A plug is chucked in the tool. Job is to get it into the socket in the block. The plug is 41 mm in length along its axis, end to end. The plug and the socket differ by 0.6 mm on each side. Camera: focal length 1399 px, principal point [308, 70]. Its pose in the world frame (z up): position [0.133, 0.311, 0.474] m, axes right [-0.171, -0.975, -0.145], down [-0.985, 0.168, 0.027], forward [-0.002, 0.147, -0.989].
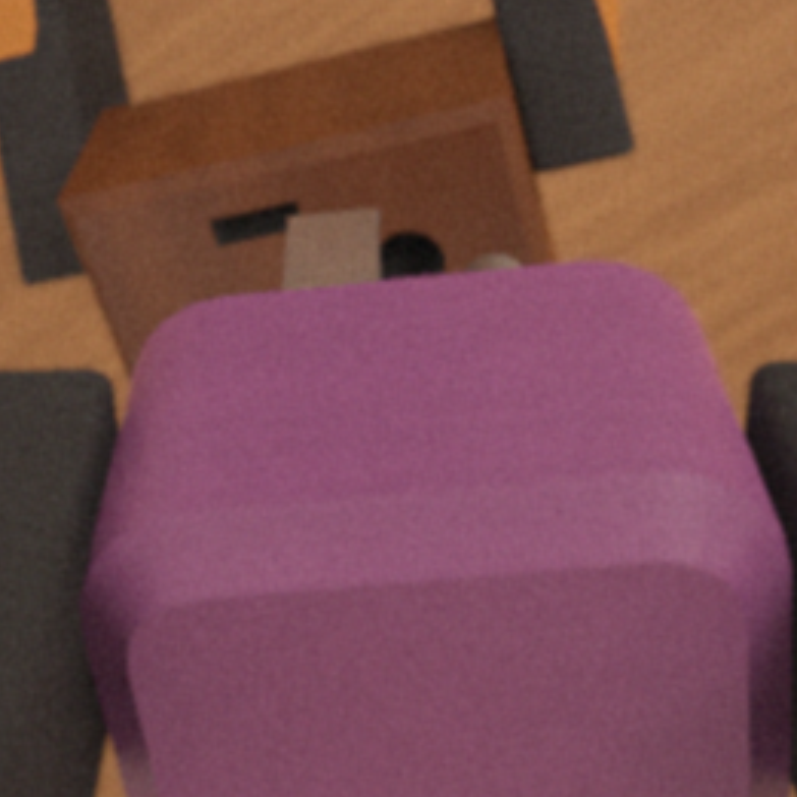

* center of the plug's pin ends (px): [413, 286]
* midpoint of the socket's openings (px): [339, 277]
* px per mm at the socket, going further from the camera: 10.6
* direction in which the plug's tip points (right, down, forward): [0.03, -0.40, 0.92]
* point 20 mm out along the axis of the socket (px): [324, 429]
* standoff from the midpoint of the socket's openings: 9.1 mm
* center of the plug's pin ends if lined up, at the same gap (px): [333, 339]
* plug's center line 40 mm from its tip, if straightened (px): [410, 728]

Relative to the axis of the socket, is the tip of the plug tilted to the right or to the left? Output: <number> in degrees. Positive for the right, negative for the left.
-2

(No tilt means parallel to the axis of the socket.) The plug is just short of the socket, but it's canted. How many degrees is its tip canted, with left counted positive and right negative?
+2°

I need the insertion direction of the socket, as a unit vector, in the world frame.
[0.36, 0.00, -0.93]

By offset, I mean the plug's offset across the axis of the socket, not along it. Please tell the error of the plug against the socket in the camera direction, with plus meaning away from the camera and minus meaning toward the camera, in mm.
-5.1 mm

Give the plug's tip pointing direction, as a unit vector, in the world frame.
[0.39, 0.04, -0.92]

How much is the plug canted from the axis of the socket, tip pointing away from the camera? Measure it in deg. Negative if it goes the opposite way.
-1

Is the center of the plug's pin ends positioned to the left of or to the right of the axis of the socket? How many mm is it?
right, 5.8 mm

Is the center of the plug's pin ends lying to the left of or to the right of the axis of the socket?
right

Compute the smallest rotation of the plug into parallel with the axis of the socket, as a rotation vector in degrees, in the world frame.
[-2, 2, -1]

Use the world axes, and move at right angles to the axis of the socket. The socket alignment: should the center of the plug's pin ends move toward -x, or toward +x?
-x

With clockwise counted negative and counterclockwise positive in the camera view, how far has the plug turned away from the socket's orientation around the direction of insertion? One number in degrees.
-9°

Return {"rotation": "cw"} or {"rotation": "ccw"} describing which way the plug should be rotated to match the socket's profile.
{"rotation": "ccw"}

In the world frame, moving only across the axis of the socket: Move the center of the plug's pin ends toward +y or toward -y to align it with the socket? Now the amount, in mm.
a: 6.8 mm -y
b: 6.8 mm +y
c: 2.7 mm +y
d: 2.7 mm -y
b
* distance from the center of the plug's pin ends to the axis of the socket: 7.7 mm
